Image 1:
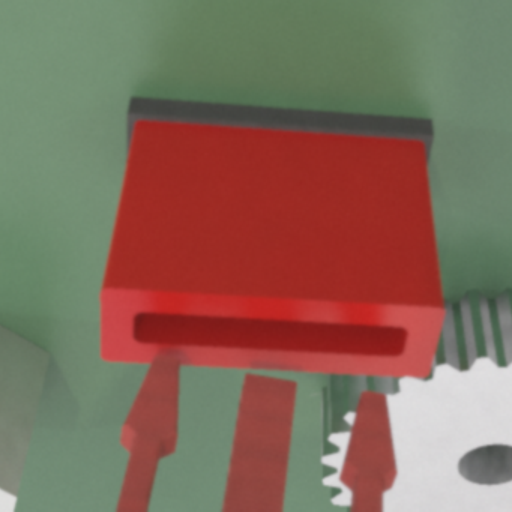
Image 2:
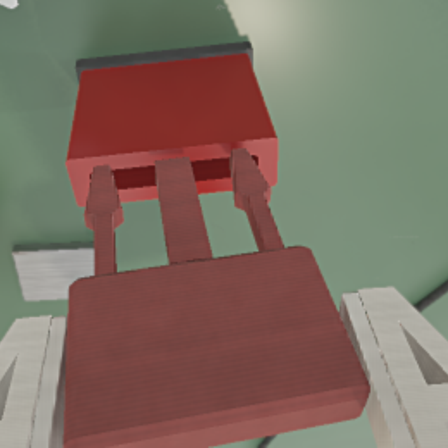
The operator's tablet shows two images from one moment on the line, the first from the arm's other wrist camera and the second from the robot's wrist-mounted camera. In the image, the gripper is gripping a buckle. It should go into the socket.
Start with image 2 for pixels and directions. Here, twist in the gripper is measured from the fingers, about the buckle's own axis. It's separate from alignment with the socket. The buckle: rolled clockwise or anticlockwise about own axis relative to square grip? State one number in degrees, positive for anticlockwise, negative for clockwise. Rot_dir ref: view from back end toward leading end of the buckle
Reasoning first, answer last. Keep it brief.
Across its leading end, its midline runs from (93, 175) to (246, 156)
Square in the fingers, that would run from (94, 178) to (246, 152)
So it's rolled about 4° clockwise
Answer: -4
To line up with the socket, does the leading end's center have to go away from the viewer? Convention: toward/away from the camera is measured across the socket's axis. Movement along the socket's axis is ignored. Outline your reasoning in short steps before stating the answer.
Image 2: leading end at (171, 165), socket at (174, 173)
Image 1: leading end at (269, 385), socket at (271, 335)
Let g be the gap along the axis, d the offset away from image 2's camera, and s the offset to the right in image 2
s ≈ -0.5 mm
In image 2 it looks -1.5 mm out along the axis: 0.74 g + 0.68 d = -1.5
In image 1 it looks 5.9 mm out along the axis: 0.79 g - 0.61 d - 0.05 s = 5.9
Solving: g = 3.1 mm, d = -5.6 mm
Answer: Yes
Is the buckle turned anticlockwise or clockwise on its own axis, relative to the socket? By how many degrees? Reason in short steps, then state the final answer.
Across its leading end, its midline runs from (93, 175) to (246, 156)
Matched to the socket, that would run from (94, 178) to (246, 152)
So it's rolled about 4° clockwise
Answer: 4° clockwise
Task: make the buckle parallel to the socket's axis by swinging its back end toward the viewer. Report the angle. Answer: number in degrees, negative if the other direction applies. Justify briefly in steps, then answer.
If it were straight, the buckle would be seen about 47° from end-on
It's seen about 47° from end-on
Its back end leans 47 - 47 = 0°
Answer: 0
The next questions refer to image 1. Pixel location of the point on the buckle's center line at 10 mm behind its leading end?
(258, 461)
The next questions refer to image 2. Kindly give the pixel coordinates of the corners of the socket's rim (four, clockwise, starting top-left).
(88, 172), (258, 153), (258, 174), (93, 192)
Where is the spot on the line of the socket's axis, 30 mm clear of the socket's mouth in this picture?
(188, 331)
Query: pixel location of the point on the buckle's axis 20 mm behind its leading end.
(190, 263)
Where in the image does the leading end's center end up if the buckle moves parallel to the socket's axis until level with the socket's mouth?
(170, 153)
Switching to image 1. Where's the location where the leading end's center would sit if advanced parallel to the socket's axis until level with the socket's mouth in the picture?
(269, 364)
